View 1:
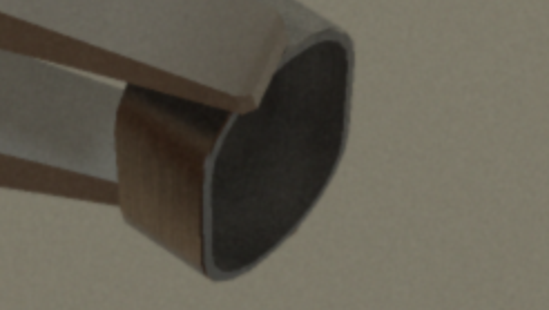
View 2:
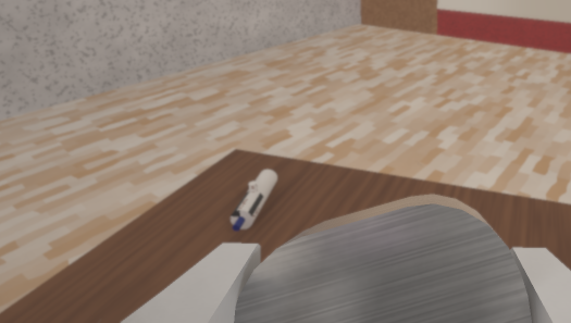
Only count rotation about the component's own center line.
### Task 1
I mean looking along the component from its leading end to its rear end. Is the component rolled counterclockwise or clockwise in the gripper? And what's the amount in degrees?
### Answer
Clockwise, 17°
